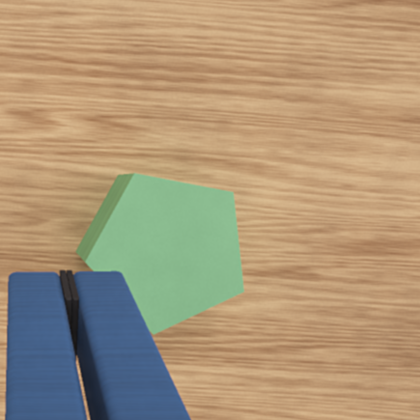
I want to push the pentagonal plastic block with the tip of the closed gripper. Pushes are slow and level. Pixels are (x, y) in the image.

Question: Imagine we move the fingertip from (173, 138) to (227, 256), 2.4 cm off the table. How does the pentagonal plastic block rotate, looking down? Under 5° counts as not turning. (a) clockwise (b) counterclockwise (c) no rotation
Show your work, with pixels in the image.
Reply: In the image, it goes mostly down.
The center of mass is at (158, 246). Projected to the push's height, it's at (165, 249).
The push's line passes right of the center of mass.
Pushing down, right of the center of mass, turns it clockwise.
Answer: a
